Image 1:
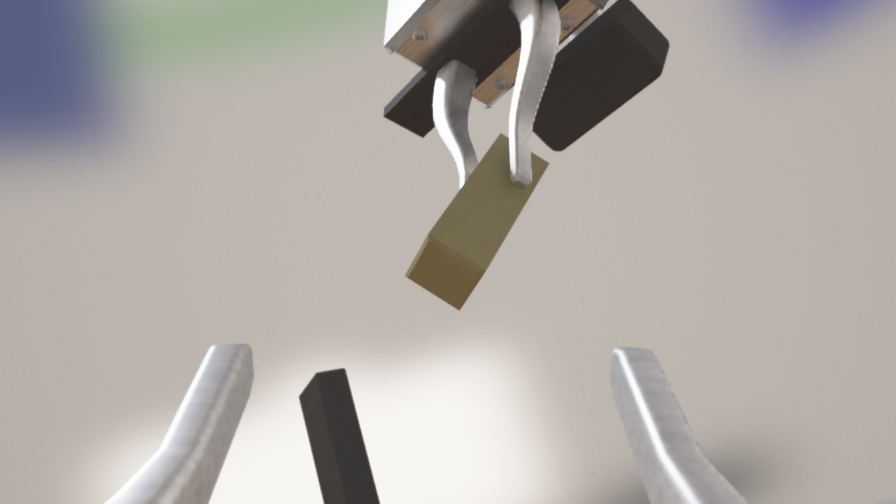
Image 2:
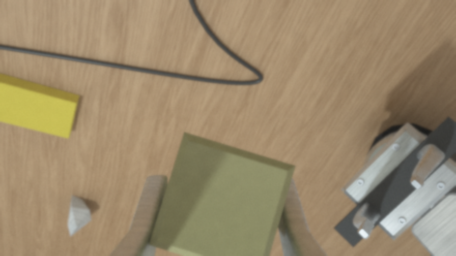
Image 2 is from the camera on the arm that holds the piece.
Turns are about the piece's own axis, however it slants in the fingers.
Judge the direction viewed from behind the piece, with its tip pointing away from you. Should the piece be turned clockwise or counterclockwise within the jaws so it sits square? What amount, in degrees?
16° counterclockwise
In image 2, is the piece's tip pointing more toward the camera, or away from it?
Away
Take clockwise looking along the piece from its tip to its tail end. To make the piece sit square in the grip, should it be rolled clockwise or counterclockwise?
Clockwise
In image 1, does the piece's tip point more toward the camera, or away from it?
Toward
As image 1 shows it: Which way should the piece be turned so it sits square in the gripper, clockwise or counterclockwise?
Clockwise
